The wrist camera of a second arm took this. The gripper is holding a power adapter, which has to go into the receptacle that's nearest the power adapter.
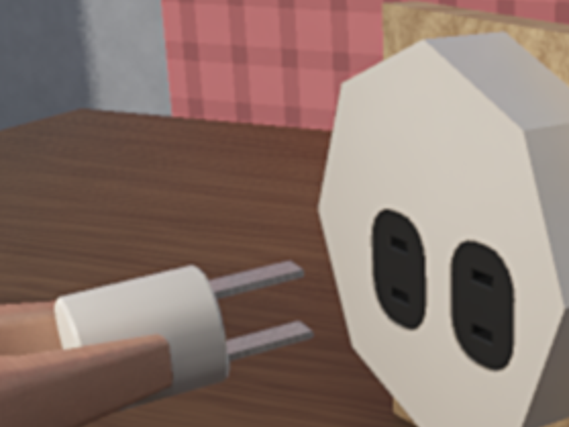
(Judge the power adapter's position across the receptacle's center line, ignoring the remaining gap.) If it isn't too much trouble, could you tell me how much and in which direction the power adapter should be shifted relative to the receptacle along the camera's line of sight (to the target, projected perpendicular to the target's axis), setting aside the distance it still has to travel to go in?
4.1 mm away from the camera
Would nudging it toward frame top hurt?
Yes
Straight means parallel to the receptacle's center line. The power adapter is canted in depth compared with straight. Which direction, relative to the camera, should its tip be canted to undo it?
Away from the camera
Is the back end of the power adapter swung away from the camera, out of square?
Yes
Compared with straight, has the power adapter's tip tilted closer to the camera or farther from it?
Closer to the camera.
